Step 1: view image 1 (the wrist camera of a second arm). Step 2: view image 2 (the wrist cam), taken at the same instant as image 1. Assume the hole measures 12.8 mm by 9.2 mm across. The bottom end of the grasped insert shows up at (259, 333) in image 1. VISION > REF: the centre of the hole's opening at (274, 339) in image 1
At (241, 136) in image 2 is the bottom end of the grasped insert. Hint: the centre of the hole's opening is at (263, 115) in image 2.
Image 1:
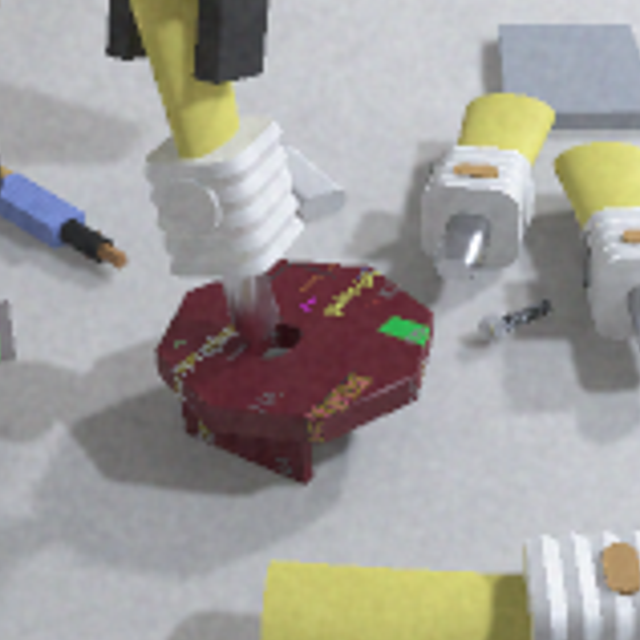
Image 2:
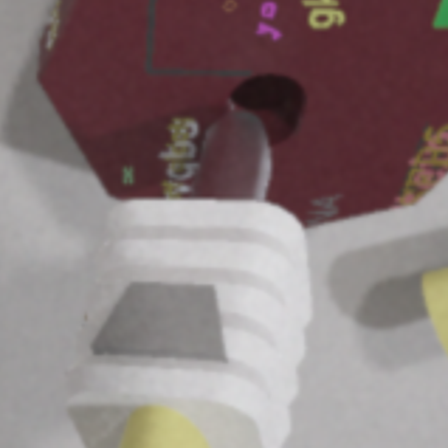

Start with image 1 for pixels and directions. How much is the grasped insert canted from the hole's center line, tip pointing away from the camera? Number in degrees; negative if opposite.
-6
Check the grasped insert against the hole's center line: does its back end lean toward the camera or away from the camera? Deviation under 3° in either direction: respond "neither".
away
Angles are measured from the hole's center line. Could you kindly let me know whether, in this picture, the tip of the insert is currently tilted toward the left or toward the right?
The tip is tilted toward the right.
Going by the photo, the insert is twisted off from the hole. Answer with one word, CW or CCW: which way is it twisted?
CCW
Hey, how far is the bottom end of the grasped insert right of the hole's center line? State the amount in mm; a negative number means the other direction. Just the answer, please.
-3.1
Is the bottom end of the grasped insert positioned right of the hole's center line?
no
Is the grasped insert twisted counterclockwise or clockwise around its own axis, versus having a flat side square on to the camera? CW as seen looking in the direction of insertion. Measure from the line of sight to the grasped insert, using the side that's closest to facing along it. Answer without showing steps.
clockwise
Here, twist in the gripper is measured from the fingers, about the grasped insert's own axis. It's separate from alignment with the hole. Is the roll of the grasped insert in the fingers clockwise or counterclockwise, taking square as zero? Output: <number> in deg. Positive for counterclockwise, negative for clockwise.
14
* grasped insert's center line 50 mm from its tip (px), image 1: (204, 116)
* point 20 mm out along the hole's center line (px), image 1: (268, 260)
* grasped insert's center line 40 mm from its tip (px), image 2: (179, 410)
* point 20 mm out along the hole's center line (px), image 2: (266, 247)
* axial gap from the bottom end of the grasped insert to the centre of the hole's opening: 1.8 mm
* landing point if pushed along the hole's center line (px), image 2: (241, 125)
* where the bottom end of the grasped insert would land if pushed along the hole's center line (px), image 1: (260, 340)
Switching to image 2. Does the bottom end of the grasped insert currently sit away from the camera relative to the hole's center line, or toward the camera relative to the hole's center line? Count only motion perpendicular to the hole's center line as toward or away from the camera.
away
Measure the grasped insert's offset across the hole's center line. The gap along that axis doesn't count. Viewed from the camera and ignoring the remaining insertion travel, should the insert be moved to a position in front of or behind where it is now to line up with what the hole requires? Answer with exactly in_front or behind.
in_front
